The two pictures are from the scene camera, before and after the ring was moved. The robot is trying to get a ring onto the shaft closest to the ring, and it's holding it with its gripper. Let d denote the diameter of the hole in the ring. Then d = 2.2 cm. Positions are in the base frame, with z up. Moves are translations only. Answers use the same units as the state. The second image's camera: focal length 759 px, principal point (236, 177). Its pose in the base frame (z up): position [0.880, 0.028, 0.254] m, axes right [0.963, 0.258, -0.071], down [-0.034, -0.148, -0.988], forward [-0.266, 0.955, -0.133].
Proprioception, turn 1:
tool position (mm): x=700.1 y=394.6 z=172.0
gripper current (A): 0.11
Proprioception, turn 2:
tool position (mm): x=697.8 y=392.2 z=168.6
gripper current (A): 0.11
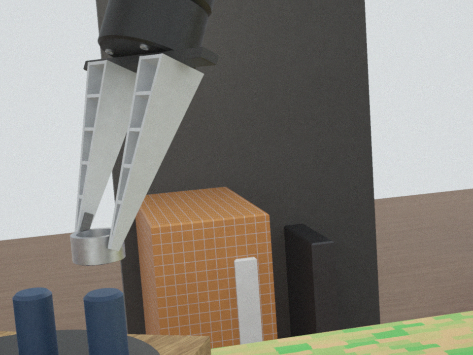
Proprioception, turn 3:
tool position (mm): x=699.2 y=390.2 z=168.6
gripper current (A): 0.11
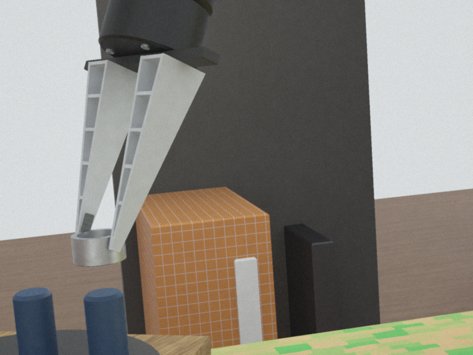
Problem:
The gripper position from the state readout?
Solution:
x=699.2 y=390.2 z=168.6
